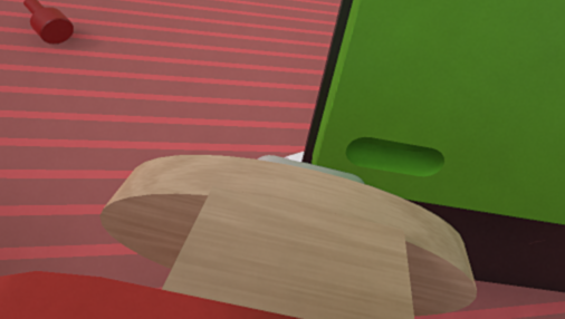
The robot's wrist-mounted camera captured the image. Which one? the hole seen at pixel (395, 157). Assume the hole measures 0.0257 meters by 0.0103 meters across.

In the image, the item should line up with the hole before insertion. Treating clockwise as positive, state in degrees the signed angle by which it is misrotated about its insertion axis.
+2°
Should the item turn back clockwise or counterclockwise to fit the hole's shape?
counterclockwise
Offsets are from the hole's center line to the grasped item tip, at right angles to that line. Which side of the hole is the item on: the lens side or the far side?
the lens side
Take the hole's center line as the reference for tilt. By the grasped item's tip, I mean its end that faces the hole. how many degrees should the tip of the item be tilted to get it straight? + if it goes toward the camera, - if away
+10°
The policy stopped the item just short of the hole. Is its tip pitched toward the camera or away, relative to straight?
Its tip is pitched away from the camera.
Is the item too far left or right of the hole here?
left
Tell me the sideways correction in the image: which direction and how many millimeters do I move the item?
Right, 18.9 mm
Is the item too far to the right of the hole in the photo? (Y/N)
N
